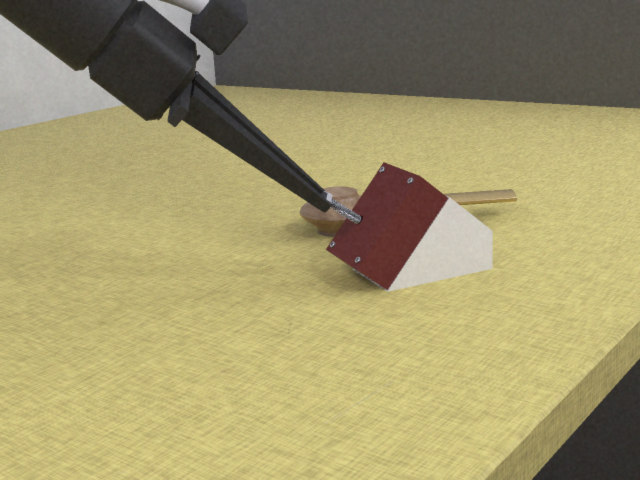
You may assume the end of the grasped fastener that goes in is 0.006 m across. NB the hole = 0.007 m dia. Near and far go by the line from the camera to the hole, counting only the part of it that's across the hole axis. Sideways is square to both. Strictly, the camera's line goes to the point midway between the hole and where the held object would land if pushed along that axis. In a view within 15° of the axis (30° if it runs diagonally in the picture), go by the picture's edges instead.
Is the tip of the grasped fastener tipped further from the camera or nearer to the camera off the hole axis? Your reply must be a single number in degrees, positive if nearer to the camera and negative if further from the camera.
-8.1

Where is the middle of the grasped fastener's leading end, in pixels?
(358,219)

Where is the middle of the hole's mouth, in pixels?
(359,219)

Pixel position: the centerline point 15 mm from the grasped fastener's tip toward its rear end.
(342,210)

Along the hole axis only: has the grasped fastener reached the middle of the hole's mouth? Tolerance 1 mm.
yes

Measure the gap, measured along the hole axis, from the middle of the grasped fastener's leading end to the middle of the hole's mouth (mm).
0.6 mm

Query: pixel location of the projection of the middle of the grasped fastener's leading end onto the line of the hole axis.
(358,219)

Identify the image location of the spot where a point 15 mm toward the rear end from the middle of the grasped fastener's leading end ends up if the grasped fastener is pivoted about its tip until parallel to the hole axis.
(342,208)

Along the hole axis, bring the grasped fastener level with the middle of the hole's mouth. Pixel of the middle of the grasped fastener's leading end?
(358,220)

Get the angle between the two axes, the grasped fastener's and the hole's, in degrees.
8.6 degrees
